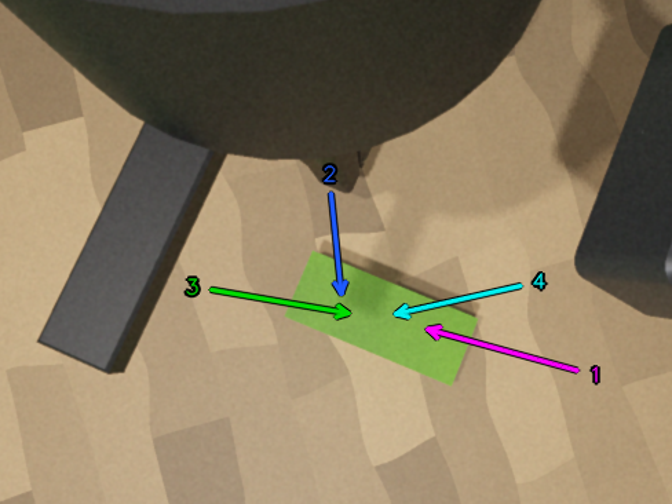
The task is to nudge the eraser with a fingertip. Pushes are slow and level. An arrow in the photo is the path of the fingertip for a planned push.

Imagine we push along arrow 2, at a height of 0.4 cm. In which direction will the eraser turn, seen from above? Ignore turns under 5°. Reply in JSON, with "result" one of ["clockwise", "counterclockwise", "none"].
{"result": "counterclockwise"}
